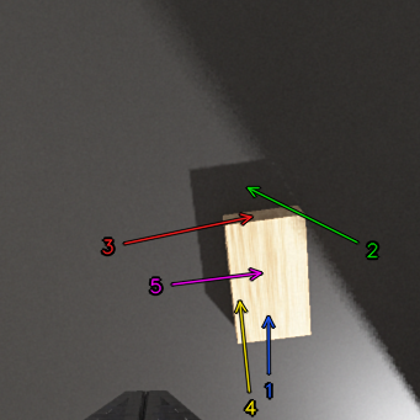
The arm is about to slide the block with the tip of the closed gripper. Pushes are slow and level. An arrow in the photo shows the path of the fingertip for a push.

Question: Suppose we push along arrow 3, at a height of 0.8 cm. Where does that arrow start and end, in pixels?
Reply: From (124, 243) to (251, 217)

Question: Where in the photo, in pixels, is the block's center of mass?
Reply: (267, 275)

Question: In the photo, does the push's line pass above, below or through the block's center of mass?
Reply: Above it

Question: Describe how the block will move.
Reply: It slides, and turns clockwise by about 30° (seen from above).
